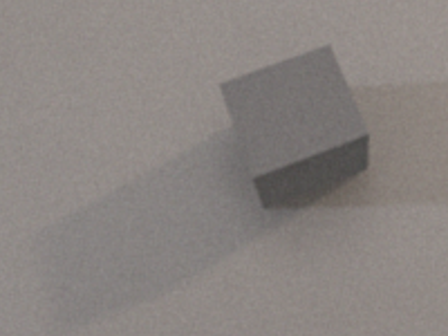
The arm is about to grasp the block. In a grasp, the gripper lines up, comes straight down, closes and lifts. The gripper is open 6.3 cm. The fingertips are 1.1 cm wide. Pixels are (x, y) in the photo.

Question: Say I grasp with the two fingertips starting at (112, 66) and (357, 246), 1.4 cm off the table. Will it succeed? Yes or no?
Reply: No
